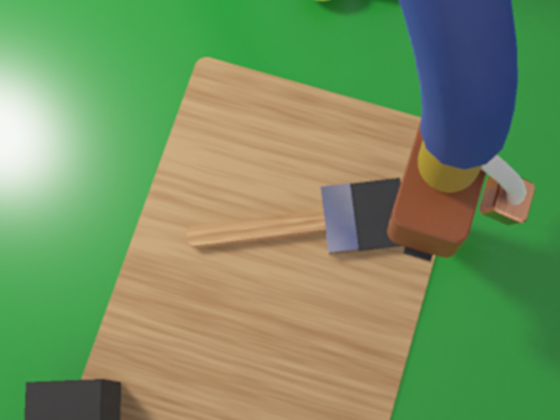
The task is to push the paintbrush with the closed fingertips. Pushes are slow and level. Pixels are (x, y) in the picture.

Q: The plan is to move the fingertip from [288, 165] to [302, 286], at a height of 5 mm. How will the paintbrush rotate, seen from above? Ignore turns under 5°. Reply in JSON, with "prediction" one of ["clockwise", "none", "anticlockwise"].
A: {"prediction": "anticlockwise"}
